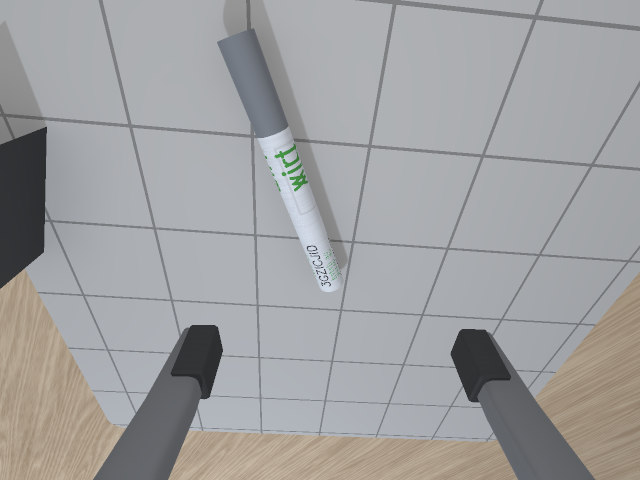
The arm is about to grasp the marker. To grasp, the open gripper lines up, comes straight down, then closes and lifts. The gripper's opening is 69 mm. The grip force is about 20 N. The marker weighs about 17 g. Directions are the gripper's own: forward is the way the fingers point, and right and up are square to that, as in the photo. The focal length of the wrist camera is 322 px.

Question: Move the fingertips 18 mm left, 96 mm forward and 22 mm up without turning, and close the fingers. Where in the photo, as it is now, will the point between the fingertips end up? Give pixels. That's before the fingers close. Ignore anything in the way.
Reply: [295, 154]

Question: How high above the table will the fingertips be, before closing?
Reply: 5 mm

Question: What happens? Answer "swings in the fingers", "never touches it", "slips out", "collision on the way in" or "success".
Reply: success
